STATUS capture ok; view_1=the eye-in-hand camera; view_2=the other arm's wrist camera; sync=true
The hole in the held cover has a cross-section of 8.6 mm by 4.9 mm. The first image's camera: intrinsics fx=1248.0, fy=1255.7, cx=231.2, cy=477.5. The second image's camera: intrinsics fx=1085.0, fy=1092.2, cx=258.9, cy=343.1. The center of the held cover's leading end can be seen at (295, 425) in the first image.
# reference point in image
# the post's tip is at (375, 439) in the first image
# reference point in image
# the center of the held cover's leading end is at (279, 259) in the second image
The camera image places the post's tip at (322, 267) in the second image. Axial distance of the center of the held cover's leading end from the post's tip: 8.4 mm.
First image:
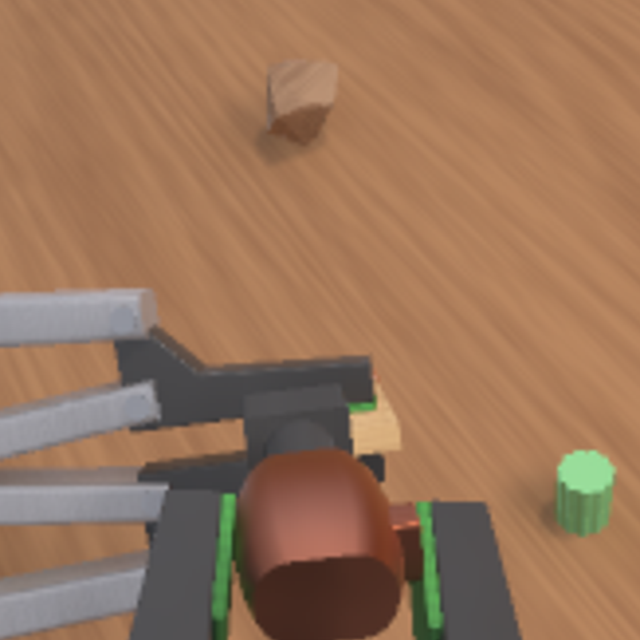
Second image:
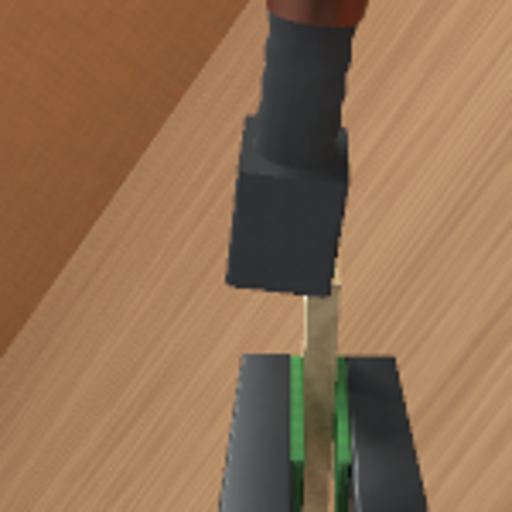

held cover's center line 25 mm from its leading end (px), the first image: (304, 475)
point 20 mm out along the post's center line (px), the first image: (385, 465)
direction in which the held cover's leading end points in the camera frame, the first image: [0.00, -0.31, 0.95]
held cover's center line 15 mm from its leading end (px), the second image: (296, 136)
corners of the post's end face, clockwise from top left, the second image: (305, 251), (338, 251), (340, 284), (306, 283)
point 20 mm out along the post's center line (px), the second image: (329, 120)
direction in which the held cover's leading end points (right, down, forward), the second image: [-0.11, 0.83, 0.55]
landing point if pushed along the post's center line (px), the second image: (278, 320)
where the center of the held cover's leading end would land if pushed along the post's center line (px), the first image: (295, 416)

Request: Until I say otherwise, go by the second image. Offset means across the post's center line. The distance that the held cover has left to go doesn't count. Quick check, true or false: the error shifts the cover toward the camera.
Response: True

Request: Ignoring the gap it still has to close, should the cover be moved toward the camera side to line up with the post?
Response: No

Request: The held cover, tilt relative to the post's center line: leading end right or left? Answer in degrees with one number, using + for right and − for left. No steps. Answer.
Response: -6

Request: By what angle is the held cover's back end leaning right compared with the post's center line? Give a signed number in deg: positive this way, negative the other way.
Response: +6

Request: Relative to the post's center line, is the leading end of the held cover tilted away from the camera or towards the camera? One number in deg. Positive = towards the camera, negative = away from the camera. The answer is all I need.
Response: +2

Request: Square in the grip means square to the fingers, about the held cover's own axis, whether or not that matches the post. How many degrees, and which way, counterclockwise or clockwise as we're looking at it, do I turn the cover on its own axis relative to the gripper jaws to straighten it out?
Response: 9 degrees clockwise

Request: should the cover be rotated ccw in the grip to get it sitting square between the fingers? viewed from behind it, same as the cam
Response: no
